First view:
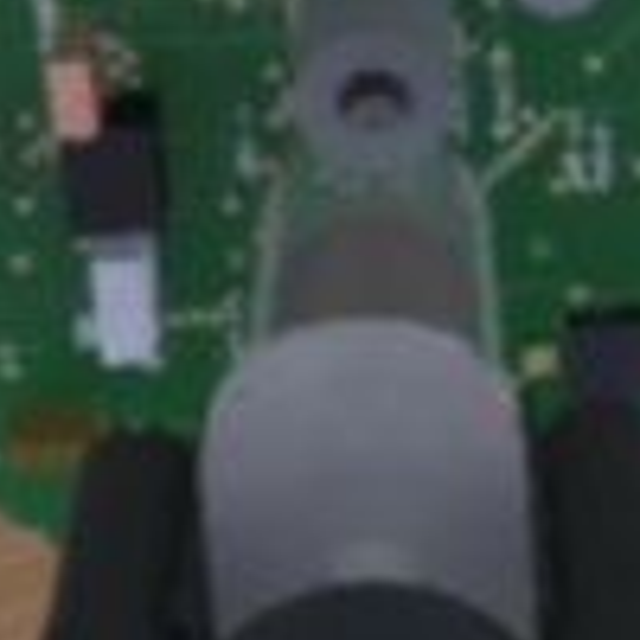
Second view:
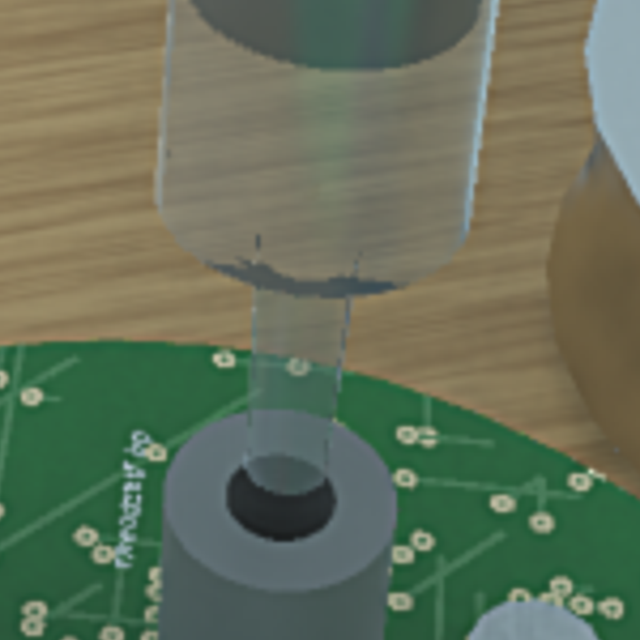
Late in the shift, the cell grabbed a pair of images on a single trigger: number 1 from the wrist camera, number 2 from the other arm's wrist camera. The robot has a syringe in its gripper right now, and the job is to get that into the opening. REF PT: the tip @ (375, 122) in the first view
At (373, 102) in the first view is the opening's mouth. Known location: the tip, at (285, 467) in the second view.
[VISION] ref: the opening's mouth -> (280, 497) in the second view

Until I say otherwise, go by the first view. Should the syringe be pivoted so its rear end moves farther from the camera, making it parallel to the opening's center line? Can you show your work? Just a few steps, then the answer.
If it were straight, the syringe would be seen about 33° from end-on
It's seen about 24° from end-on
Its rear end leans 33 - 24 = 9° closer to the camera, so its tip points farther from the camera
So: yes
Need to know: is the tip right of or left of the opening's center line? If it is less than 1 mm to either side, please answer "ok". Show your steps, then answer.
Tip at (375, 122), opening at (373, 102)
Gap along the axis ≈ 2.7 mm
Pushed straight in, it lands at (376, 104)
Its miss has a component of 2.2 px right
Scale that way ≈ 12.76 px/mm
Offset = 2.2 / 12.76 = 0.2 mm
So: ok
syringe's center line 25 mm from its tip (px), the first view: (375, 274)
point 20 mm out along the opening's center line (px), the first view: (372, 255)
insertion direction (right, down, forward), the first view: [-0.02, -0.43, 0.90]
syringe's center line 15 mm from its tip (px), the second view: (307, 244)
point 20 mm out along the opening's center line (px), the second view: (300, 239)
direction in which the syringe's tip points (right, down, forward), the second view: [-0.03, 0.87, 0.49]
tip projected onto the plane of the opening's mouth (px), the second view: (283, 500)
